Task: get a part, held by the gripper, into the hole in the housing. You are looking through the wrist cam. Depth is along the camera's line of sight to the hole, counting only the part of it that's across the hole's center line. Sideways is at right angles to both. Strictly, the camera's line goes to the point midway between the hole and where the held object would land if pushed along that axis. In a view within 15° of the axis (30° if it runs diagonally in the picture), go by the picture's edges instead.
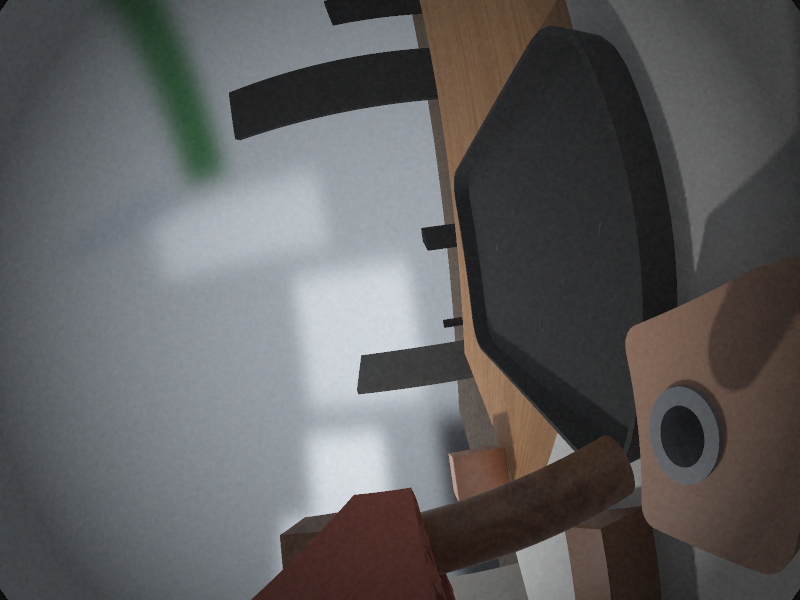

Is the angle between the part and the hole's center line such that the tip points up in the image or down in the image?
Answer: up
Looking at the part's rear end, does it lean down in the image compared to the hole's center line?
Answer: yes
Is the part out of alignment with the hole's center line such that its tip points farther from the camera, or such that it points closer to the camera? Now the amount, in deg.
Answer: closer, 12°
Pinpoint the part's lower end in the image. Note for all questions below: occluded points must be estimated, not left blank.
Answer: (616, 465)
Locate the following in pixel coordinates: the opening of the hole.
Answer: (681, 437)
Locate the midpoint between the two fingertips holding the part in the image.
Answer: (401, 527)
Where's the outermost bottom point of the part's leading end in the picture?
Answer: (629, 494)
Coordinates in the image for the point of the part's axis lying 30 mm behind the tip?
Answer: (468, 532)
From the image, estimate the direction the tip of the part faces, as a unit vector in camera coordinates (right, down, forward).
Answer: [0.92, -0.38, -0.08]
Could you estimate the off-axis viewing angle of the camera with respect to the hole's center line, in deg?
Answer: 46°
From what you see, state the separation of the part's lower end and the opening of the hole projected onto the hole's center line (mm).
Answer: 18.4 mm
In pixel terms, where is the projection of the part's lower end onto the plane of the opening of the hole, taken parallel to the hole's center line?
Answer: (679, 433)
